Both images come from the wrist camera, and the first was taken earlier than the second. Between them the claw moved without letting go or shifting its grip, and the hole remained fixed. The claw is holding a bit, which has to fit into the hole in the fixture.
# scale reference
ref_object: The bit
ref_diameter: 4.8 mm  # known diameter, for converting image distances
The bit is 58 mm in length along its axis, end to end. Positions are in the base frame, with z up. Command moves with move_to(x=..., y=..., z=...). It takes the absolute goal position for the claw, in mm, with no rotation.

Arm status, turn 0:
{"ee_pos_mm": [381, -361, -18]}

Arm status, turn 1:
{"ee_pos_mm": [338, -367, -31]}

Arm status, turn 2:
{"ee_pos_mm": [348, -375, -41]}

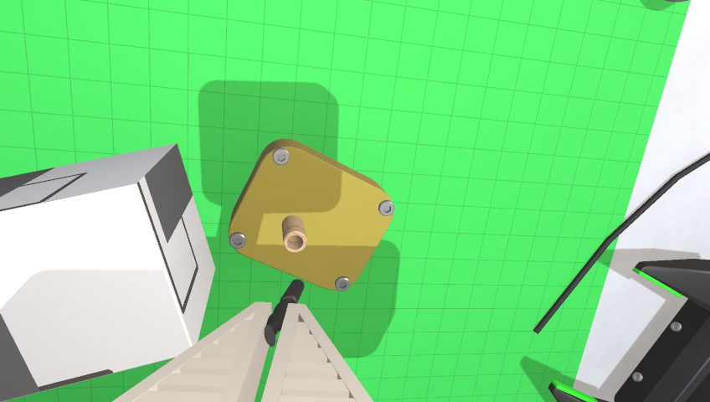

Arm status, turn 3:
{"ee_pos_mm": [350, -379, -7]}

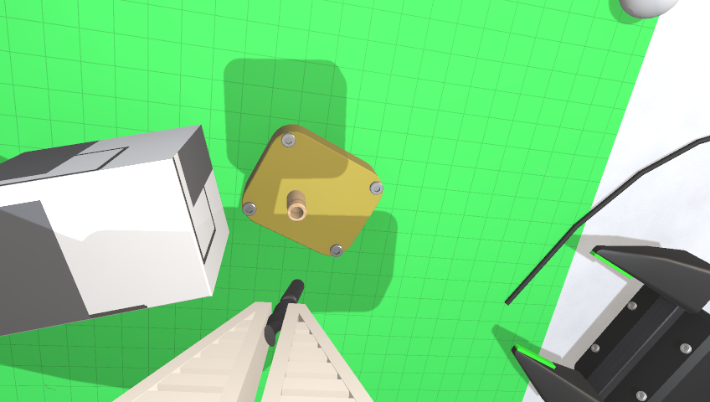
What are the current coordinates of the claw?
[350, -379, -7]
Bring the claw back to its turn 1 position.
move_to(x=338, y=-367, z=-31)
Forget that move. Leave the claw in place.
move_to(x=350, y=-379, z=-7)
